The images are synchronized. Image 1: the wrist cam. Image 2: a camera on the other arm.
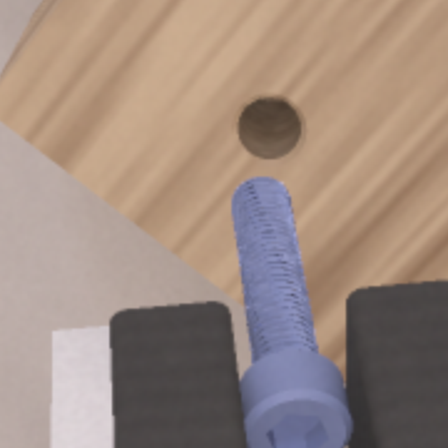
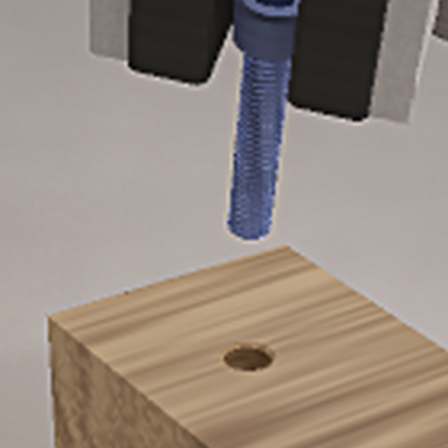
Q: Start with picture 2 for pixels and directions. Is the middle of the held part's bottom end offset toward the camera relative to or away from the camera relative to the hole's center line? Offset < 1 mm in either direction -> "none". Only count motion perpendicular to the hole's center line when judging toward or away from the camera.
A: none
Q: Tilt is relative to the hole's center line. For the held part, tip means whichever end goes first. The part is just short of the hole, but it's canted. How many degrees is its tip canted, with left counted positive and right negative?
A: +3.8°
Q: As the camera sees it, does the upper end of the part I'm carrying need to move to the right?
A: No
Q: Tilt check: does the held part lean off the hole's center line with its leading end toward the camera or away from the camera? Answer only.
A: Away
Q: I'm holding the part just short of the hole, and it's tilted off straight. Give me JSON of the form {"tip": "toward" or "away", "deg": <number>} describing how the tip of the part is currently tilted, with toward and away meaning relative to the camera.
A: {"tip": "away", "deg": 13.2}
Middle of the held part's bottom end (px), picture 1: (260,200)
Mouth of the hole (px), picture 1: (269,130)
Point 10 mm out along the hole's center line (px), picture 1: (266,164)
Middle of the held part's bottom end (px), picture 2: (248,226)
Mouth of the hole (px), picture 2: (247,356)
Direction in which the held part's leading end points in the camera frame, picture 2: [-0.12, 0.59, 0.80]
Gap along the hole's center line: 20 mm
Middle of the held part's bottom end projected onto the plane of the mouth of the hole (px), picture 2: (245,355)
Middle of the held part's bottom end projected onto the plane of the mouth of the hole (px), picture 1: (266,130)
